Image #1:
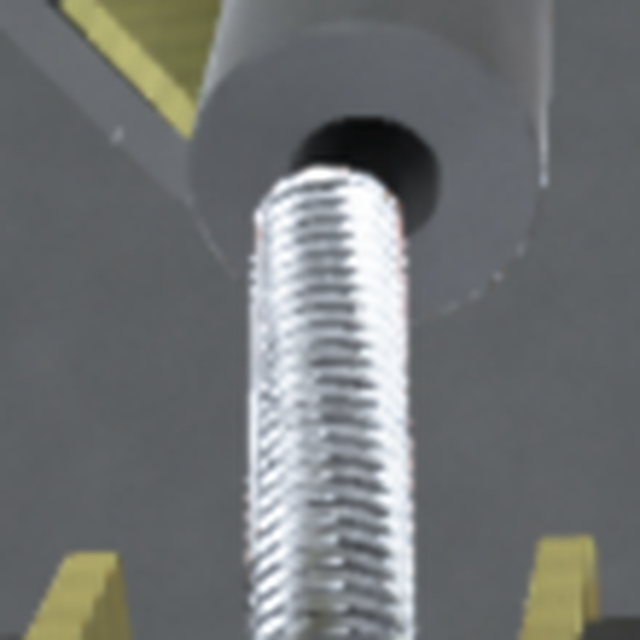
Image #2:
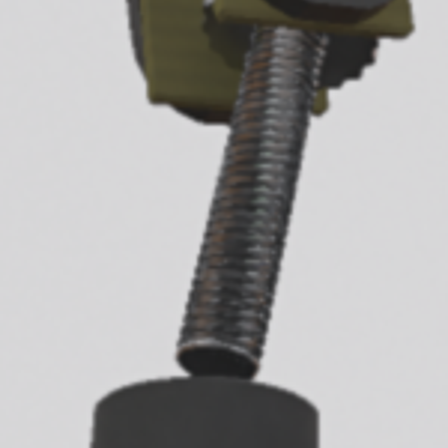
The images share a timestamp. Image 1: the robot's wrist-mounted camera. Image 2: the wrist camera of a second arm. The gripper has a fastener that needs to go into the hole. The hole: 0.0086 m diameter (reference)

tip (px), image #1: [328, 218]
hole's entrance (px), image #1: [366, 181]
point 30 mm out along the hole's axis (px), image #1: [315, 527]
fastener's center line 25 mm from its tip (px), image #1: [330, 577]
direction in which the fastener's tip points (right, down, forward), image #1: [-0.13, -0.59, 0.80]
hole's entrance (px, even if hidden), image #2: [208, 411]
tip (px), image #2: [216, 366]
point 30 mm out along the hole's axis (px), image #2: [225, 118]
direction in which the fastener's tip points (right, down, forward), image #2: [-0.12, 0.80, -0.59]
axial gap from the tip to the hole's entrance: 3.7 mm
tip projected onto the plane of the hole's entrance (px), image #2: [214, 405]
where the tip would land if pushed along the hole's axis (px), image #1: [334, 182]
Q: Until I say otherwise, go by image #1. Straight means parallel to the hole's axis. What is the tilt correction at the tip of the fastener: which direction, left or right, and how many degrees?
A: Right, 6°
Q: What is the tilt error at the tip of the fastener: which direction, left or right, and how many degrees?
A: Left, 6°
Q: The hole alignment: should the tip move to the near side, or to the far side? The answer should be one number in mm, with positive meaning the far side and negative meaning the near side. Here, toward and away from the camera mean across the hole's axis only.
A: -0.4
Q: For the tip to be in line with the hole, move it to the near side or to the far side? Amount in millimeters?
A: near side, 0.4 mm
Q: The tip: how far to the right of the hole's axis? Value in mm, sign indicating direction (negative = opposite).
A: -1.7
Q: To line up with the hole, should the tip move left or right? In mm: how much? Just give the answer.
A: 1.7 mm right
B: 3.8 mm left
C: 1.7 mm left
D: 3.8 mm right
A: A
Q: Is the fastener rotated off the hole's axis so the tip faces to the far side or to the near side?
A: near side
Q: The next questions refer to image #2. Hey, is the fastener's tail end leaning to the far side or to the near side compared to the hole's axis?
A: far side
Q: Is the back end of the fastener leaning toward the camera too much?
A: No
